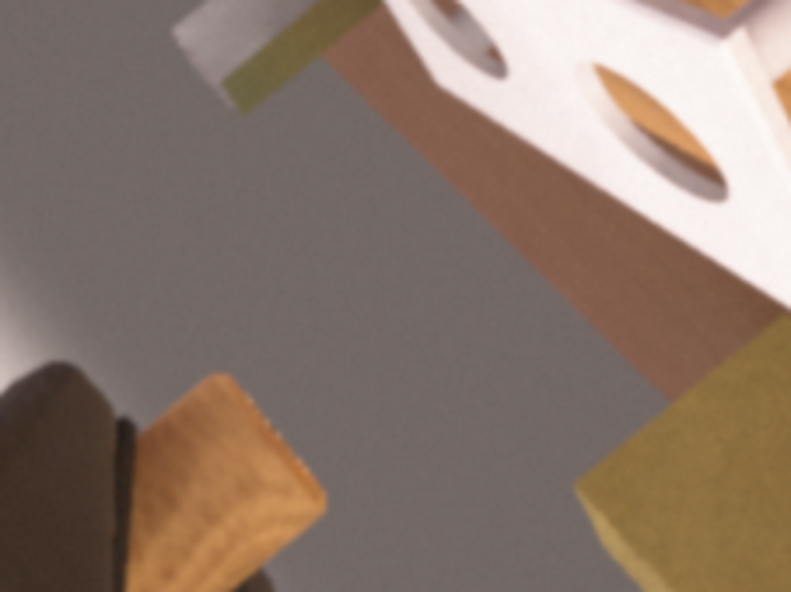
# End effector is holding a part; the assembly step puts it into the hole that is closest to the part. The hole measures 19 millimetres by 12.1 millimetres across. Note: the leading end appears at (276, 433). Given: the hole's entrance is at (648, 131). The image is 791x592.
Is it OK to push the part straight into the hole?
Yes. It's lined up and straight, so push it straight in.
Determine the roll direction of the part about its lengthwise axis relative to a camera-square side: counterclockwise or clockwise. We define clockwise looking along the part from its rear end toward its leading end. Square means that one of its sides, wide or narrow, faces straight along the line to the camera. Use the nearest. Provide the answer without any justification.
Clockwise
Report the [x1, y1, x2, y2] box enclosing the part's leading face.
[228, 374, 326, 494]
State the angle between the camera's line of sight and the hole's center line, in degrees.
74.7 deg
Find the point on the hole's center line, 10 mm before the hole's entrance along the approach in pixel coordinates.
(541, 218)
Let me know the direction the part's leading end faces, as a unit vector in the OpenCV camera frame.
[0.77, -0.64, -0.01]
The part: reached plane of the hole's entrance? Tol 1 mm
No
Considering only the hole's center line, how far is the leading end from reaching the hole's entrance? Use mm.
35.1 mm
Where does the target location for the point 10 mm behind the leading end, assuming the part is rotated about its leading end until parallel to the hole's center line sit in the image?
(171, 518)
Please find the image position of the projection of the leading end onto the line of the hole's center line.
(276, 433)
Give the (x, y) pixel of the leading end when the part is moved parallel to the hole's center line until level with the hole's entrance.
(648, 131)
